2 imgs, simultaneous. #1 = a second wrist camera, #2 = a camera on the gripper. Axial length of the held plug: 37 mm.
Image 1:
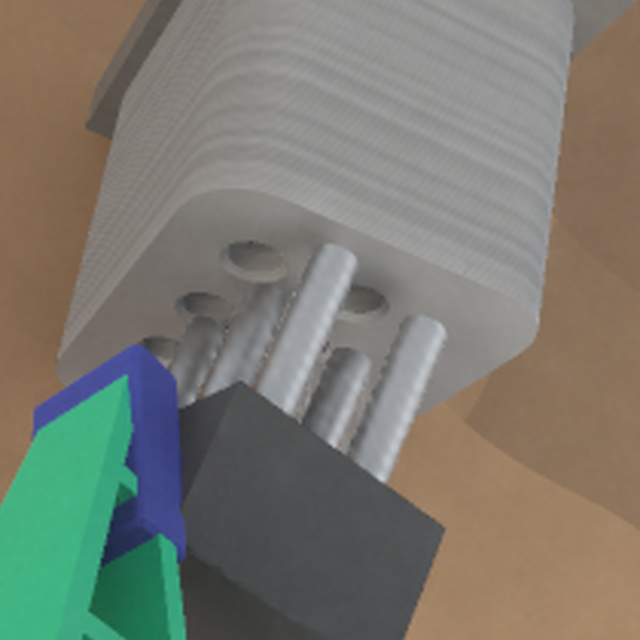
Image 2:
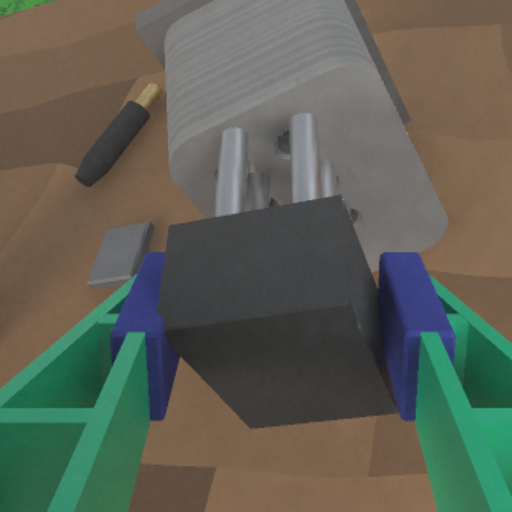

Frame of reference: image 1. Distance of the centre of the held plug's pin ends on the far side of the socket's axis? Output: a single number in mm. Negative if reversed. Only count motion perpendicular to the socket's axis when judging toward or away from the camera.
-7.0
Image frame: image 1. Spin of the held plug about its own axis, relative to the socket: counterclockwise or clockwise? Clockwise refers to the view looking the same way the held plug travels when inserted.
Clockwise
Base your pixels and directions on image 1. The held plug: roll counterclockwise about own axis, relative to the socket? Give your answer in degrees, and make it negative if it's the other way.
-8
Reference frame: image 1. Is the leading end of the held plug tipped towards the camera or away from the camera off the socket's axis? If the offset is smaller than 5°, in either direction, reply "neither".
neither
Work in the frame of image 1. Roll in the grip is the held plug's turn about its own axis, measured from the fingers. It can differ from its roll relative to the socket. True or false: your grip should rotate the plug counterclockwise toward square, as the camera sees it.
False
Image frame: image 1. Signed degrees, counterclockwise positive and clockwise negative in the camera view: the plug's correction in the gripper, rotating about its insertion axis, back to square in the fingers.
-17°
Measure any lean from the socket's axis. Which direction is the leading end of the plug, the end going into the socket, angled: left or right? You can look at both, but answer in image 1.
right
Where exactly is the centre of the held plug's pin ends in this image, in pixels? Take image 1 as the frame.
(310, 329)
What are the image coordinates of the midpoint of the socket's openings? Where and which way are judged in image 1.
(254, 330)
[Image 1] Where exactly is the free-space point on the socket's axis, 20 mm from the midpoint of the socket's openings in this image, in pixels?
(222, 490)
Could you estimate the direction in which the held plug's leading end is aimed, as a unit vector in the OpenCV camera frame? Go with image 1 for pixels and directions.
[0.39, -0.86, 0.33]
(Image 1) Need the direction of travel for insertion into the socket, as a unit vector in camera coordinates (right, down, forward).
[0.20, -0.93, 0.32]
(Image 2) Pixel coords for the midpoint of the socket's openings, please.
(292, 198)
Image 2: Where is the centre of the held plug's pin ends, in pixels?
(289, 173)
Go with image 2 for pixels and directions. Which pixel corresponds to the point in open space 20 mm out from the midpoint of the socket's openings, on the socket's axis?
(312, 282)
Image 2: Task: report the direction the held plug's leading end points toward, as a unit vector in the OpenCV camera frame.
[0.00, -0.73, 0.68]
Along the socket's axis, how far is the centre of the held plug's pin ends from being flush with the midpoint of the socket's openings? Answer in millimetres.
2.8 mm
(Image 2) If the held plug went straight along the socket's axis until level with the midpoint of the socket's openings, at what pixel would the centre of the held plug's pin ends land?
(286, 163)
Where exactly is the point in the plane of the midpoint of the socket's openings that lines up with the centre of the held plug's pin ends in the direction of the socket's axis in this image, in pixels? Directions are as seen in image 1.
(314, 306)
